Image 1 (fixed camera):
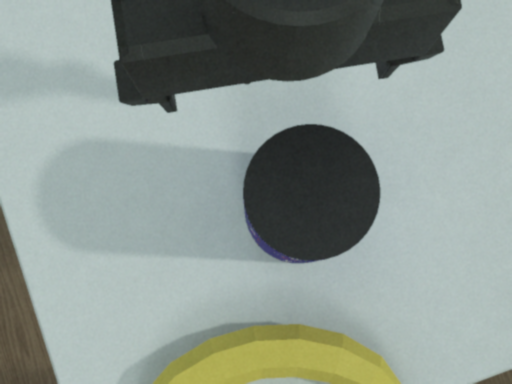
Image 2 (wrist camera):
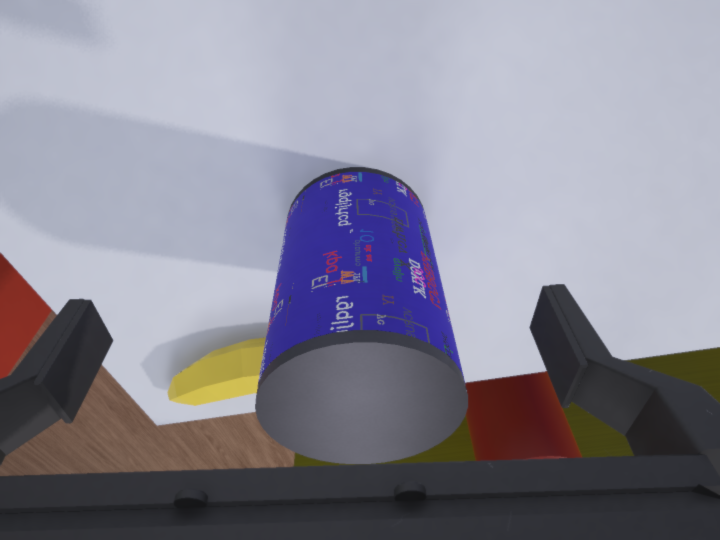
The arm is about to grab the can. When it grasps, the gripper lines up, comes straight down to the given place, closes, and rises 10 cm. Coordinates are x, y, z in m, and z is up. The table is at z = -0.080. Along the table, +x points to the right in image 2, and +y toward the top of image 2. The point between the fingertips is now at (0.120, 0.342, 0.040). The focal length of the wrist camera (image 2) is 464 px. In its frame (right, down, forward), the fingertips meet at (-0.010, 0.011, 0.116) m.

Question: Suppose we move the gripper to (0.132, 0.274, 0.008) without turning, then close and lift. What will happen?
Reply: It's held firmly, and lifts cleanly.

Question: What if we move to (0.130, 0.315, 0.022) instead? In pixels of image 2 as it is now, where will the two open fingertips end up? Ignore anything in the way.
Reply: (189, 338) and (528, 328)

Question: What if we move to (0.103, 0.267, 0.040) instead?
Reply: (130, 468) and (435, 458)

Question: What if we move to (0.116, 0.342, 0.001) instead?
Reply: (140, 230) and (484, 220)

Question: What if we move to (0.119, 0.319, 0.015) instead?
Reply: (155, 313) and (488, 303)

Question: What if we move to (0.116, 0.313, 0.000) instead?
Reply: (165, 295) and (468, 285)
